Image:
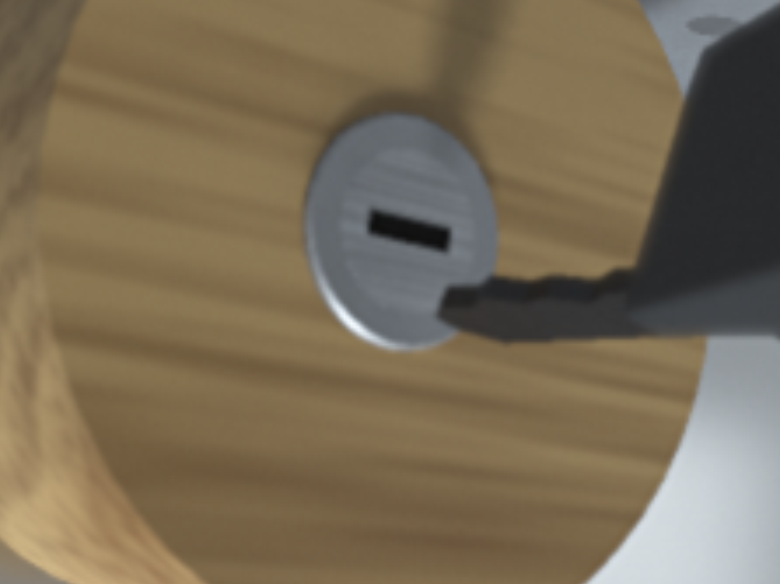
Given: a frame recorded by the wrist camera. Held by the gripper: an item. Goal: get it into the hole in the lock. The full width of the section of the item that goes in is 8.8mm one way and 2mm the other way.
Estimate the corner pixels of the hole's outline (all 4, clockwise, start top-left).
(369, 207), (451, 228), (448, 254), (366, 234)
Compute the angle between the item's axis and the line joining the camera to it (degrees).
38°
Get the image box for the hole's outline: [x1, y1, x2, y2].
[366, 207, 451, 254]
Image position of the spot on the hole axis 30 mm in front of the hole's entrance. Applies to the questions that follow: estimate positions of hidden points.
(653, 193)
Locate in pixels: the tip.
(449, 313)
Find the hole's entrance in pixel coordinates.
(409, 231)
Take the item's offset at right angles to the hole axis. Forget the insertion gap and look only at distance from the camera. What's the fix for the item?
Move it away from the camera.
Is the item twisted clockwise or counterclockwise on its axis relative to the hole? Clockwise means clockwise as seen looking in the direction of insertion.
Clockwise
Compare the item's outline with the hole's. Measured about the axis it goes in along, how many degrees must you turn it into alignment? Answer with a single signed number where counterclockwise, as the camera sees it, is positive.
+15 degrees
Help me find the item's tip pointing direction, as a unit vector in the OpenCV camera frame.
[-0.64, 0.00, 0.77]
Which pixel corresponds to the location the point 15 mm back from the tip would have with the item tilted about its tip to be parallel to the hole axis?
(568, 303)
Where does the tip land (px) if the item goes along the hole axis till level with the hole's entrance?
(407, 316)
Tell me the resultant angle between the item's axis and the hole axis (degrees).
0°
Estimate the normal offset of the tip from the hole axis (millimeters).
8 mm
